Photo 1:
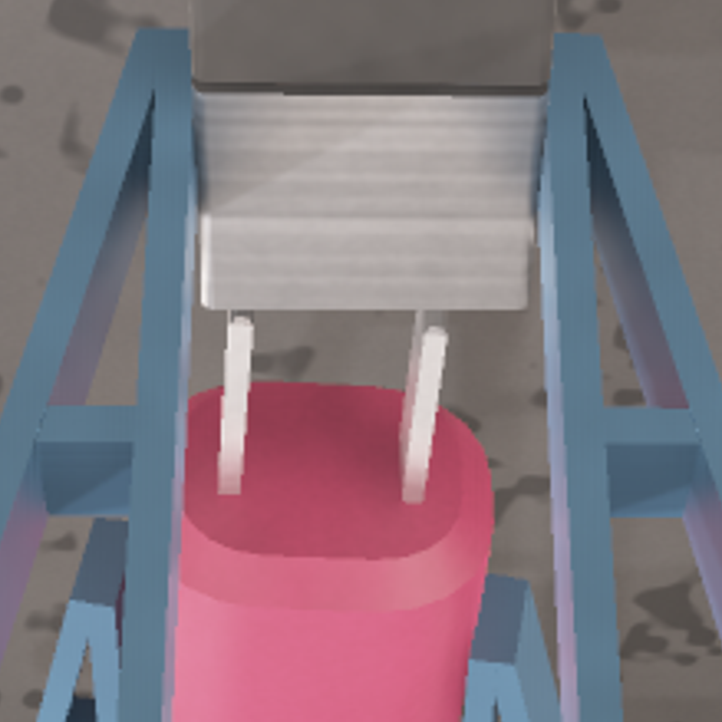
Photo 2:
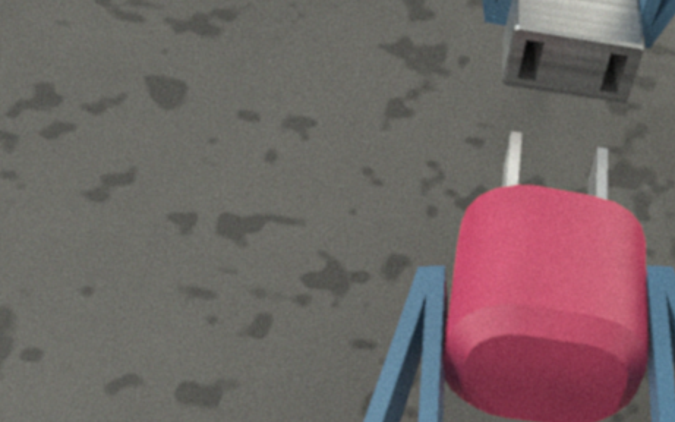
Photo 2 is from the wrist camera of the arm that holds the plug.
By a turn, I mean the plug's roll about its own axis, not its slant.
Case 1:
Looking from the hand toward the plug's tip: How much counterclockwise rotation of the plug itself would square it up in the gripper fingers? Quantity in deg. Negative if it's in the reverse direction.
10
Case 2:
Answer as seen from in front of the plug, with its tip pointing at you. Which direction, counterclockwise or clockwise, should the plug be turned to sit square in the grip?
clockwise
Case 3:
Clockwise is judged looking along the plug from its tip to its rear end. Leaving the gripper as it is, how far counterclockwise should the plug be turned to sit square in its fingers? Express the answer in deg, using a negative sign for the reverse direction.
-10
